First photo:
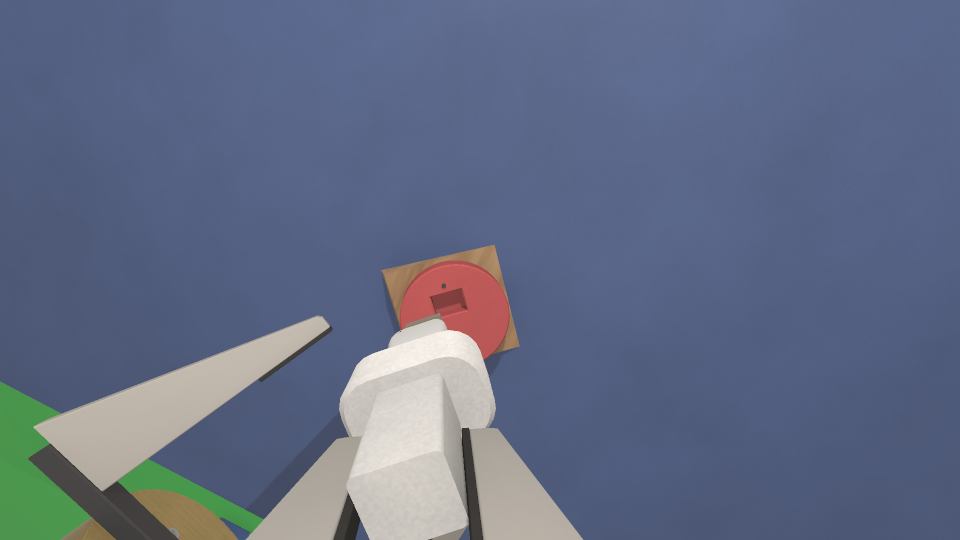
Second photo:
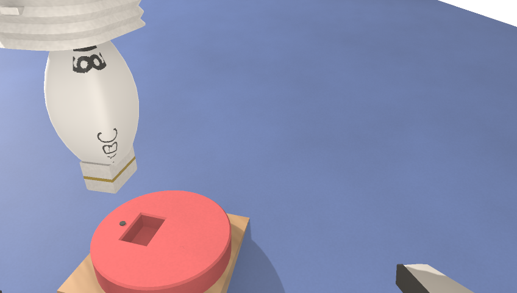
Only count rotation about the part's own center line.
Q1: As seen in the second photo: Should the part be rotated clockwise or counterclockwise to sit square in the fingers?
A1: clockwise
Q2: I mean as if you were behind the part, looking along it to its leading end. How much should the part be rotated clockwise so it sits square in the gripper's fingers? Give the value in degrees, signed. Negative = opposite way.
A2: 16
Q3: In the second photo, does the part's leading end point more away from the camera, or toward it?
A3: away
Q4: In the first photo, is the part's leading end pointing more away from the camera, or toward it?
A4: away
